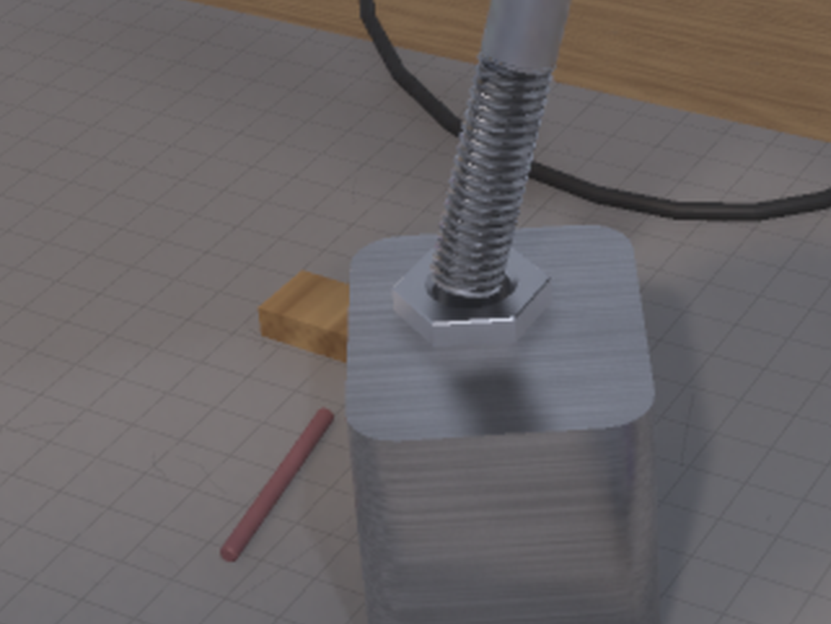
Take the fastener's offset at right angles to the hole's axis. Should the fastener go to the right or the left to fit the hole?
It should go to the right.
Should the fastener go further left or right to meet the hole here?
right
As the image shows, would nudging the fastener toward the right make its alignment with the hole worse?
No
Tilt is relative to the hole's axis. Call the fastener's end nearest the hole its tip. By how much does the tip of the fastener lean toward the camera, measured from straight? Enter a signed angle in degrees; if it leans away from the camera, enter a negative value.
5°
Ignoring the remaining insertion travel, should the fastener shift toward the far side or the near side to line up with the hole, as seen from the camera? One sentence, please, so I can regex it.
It should shift toward the far side.
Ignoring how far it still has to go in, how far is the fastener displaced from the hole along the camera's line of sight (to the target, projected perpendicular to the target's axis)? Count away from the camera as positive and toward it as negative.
-2.4 mm
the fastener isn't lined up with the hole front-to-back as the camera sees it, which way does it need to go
back, away from the camera
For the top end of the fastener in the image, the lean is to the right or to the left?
right
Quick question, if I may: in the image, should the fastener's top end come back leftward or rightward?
It should come back 16° leftward.
